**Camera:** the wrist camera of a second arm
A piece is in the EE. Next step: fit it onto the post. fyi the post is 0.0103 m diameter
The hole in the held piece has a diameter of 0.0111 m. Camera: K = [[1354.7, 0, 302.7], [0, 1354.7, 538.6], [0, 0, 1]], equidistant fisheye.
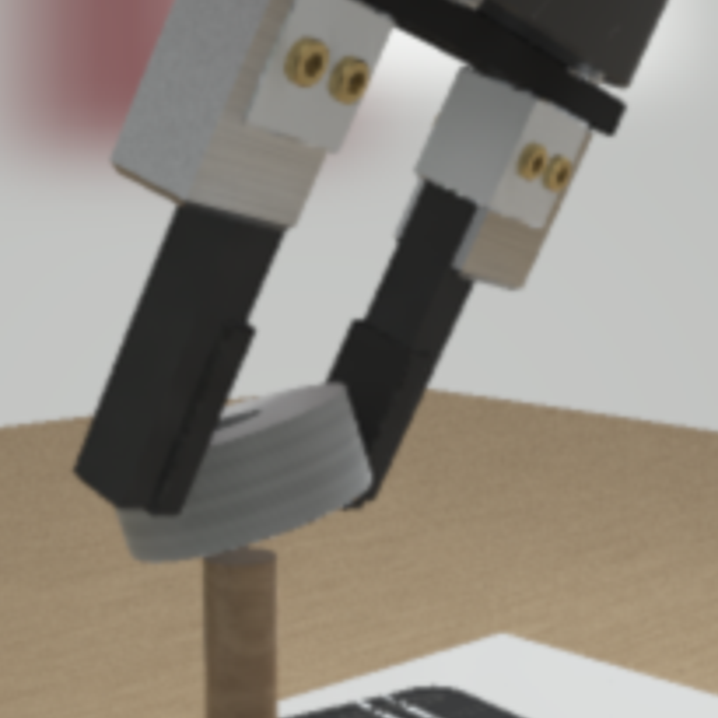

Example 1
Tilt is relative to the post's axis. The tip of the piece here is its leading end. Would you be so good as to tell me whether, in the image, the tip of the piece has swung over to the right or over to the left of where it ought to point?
It has swung 17° over to the right.

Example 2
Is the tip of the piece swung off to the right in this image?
Yes.

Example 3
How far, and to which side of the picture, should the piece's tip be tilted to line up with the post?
17° to the left

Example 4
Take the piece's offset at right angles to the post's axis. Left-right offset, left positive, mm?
-1.5 mm

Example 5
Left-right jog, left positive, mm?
1.5 mm

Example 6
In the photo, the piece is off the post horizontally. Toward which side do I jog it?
The left side
